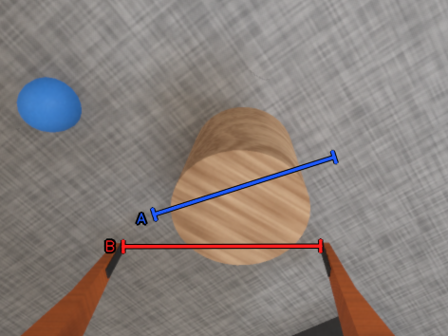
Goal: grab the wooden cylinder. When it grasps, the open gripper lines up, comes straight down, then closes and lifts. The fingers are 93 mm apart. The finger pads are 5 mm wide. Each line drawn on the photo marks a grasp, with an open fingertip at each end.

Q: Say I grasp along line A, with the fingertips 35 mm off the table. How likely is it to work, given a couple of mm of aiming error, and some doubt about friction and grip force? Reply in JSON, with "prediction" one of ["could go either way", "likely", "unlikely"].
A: {"prediction": "likely"}
